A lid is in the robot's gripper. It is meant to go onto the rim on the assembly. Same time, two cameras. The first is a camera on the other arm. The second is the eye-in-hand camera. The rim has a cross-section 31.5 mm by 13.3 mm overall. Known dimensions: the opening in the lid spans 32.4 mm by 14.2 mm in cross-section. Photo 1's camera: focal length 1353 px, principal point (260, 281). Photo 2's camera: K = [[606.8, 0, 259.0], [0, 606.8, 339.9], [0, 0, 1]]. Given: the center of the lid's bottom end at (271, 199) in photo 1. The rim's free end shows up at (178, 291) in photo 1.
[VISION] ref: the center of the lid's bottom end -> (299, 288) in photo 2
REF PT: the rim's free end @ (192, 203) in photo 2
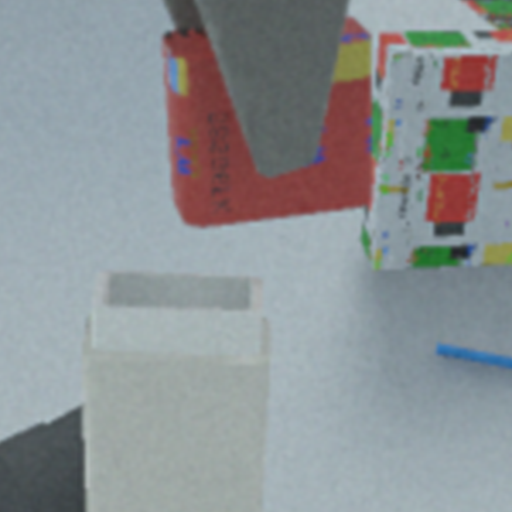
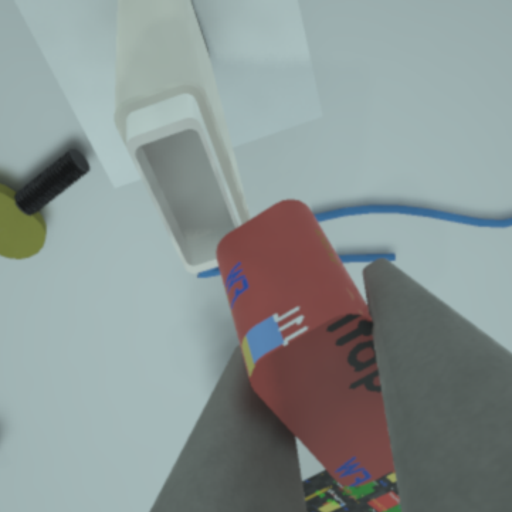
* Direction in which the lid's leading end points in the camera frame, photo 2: [-0.20, -0.63, 0.75]
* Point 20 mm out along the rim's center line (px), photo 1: (179, 197)
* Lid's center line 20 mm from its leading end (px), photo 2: (329, 357)
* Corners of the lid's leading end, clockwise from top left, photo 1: (168, 192), (349, 170), (377, 207), (185, 231)
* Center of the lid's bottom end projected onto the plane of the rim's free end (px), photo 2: (287, 248)
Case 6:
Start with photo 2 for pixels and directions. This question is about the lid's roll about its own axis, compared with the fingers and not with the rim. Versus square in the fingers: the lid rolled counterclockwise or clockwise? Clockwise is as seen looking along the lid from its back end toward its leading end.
Clockwise
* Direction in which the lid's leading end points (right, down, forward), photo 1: [0.03, 0.89, 0.46]
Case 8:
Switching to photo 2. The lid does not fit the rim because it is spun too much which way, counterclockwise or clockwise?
counterclockwise
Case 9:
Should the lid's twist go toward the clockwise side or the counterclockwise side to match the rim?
clockwise
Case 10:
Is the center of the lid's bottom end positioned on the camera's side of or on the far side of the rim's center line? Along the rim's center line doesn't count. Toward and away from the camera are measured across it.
Far side
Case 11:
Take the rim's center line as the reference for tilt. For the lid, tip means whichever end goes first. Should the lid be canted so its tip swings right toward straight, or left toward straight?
Right
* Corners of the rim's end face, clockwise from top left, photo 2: (122, 140), (196, 114), (250, 255), (188, 275)
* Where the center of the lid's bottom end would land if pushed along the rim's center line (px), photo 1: (268, 256)
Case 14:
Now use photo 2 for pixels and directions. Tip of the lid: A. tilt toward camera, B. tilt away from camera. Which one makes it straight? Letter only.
A
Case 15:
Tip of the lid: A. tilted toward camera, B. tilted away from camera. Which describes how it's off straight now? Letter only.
B
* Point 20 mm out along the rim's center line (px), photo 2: (201, 270)
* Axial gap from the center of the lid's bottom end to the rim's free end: 13 mm
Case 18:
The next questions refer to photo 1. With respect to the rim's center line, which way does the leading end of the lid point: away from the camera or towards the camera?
Towards
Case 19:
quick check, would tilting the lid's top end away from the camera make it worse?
yes
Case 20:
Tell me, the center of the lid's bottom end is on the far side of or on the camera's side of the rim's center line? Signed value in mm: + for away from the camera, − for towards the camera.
14
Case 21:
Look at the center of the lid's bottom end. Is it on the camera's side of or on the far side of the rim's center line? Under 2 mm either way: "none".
Far side
